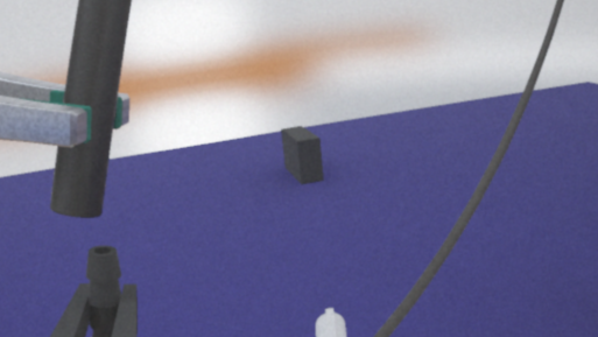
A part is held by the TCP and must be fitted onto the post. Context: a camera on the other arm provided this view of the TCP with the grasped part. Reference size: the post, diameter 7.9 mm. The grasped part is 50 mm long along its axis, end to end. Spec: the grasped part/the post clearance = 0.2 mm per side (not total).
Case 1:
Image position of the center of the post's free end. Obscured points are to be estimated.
(102, 250)
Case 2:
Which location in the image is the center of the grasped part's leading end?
(75, 212)
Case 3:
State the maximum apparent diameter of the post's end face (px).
28 px
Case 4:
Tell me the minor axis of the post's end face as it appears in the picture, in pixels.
11 px
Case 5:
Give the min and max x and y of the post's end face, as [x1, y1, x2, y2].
[88, 245, 116, 255]
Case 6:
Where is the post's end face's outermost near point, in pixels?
(103, 255)
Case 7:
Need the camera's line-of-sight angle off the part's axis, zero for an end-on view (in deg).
78.5°
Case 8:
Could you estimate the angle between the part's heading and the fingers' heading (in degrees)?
91.2°
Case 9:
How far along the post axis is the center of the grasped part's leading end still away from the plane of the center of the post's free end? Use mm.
9.3 mm
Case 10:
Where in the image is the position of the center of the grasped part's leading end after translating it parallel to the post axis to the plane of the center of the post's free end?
(78, 253)
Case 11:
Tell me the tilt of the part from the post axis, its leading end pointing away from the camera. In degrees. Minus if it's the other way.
-6.6
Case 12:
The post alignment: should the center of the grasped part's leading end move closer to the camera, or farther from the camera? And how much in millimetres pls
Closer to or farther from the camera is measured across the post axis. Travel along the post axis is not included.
Farther, 0.8 mm
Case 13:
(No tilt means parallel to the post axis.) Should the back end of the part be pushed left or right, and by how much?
Left, 9.5°
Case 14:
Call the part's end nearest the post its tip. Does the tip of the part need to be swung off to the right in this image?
Yes.
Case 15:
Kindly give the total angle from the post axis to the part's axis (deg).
11.5°
